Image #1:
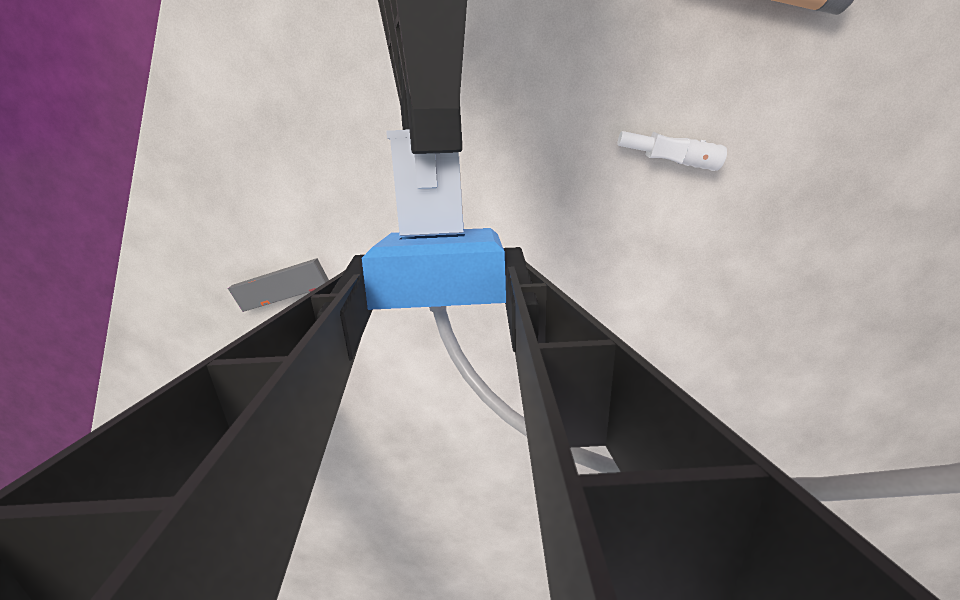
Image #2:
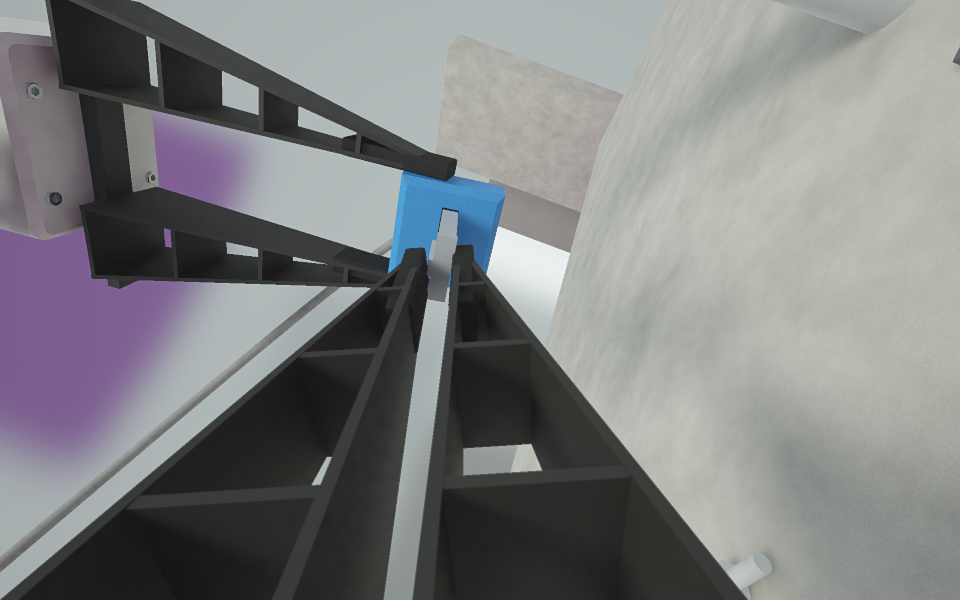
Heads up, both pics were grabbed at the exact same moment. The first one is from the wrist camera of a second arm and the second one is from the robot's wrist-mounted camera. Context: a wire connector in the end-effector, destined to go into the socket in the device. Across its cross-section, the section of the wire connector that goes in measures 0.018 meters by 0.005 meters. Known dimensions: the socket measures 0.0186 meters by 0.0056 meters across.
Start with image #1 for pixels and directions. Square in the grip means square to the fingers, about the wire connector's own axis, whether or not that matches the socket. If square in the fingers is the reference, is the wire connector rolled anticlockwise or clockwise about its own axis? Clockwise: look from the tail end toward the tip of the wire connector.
clockwise
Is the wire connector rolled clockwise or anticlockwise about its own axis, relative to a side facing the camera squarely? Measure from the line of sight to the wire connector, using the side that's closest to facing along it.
clockwise
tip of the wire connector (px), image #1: [432, 233]
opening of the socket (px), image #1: [432, 236]
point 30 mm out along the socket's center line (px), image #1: [424, 125]
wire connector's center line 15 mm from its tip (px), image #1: [428, 179]
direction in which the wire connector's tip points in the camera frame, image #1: [0.05, 0.96, 0.27]
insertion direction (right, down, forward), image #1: [0.04, 0.96, 0.27]
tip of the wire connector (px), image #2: [445, 236]
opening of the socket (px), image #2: [445, 235]
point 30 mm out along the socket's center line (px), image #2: [440, 271]
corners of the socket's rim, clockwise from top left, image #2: [442, 207], [459, 210], [448, 262], [432, 259]
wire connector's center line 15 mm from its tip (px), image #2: [443, 252]
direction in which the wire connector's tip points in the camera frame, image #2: [-0.03, -0.45, 0.89]
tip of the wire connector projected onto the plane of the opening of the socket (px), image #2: [445, 235]
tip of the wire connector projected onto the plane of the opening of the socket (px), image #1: [432, 236]
